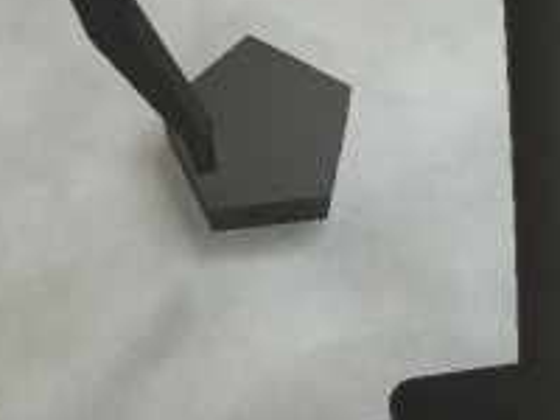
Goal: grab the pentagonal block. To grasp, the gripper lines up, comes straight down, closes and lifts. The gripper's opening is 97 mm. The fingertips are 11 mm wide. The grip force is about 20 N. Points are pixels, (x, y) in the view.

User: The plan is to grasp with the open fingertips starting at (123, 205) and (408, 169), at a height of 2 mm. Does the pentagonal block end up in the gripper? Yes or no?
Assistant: Yes
